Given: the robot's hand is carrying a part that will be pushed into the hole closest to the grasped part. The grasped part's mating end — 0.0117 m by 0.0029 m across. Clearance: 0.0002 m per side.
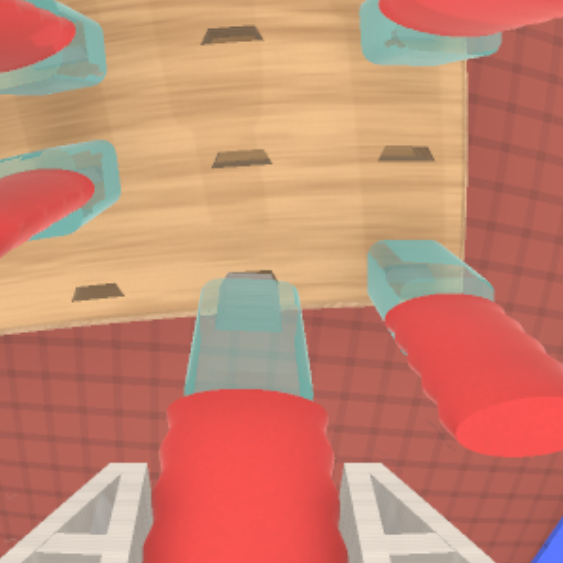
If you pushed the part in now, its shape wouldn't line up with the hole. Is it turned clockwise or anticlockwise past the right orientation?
It's turned clockwise past it.
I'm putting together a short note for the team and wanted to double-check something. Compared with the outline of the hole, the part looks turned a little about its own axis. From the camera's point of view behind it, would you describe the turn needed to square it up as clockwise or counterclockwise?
Counterclockwise
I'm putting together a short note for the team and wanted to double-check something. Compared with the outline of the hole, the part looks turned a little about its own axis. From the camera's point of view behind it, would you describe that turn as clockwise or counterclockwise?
Clockwise
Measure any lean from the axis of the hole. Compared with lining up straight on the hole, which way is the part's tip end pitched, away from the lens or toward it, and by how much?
Toward the lens, 8°
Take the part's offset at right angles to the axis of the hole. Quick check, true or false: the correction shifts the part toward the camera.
False
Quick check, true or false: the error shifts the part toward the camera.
True
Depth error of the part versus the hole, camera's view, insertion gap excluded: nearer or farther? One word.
nearer
